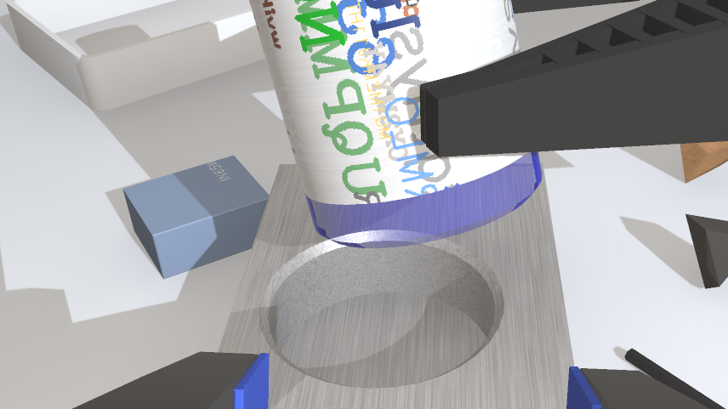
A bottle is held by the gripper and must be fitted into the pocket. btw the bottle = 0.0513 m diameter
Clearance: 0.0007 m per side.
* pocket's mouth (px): (381, 299)
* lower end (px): (428, 204)
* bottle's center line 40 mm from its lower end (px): (386, 23)
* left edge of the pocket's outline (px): (268, 304)
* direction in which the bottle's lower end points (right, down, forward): [0.22, 0.91, 0.35]
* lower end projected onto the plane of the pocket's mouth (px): (430, 281)

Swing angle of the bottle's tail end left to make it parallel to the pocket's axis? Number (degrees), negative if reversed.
-10.9

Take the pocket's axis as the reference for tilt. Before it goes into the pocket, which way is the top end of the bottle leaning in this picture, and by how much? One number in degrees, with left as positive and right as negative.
10.9°

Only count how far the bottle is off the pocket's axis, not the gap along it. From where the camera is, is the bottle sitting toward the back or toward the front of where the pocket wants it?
back

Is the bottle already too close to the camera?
No

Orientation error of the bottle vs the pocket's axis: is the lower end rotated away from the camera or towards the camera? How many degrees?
towards, 15.7°
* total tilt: 19.0°
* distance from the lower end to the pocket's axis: 13 mm
